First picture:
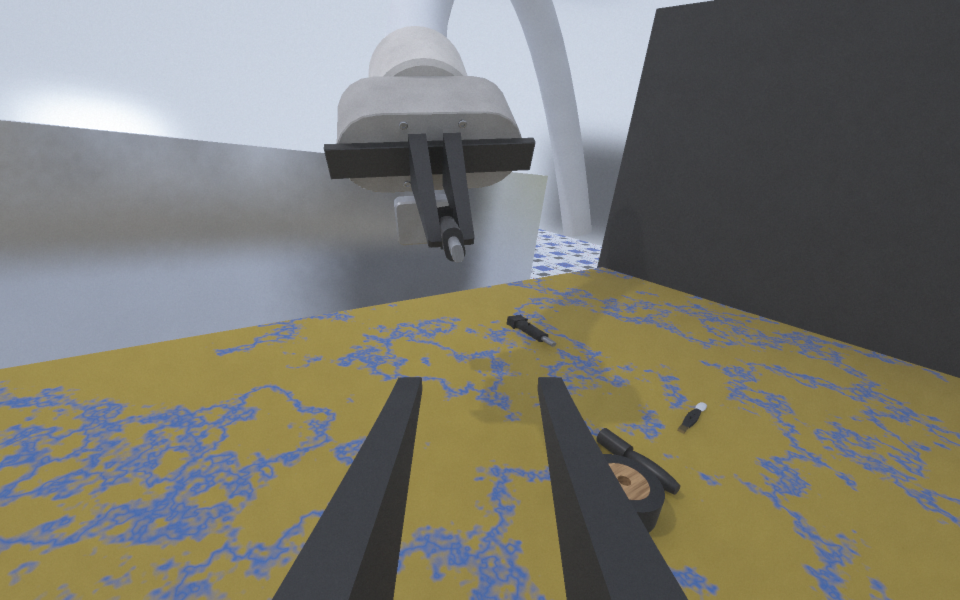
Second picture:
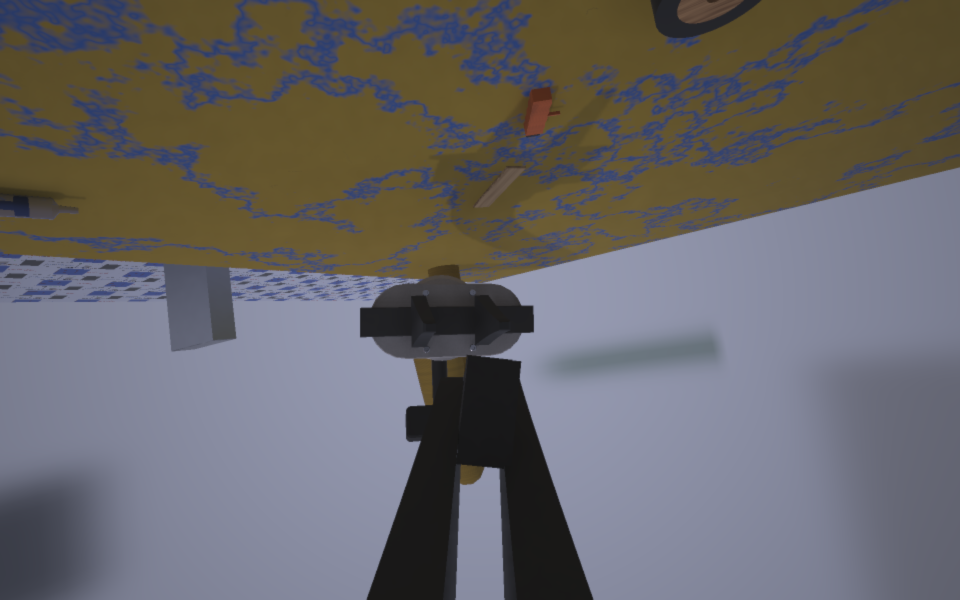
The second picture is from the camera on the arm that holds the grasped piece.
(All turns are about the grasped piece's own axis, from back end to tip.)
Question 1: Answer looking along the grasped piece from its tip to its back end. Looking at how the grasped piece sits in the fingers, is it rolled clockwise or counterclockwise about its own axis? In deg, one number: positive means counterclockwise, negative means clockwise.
6
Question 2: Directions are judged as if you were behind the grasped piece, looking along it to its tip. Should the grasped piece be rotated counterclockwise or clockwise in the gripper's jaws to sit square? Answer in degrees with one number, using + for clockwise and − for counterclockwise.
-6
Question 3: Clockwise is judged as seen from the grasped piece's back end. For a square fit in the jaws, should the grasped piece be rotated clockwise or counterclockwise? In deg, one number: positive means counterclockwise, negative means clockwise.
6
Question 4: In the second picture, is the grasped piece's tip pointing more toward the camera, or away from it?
Away
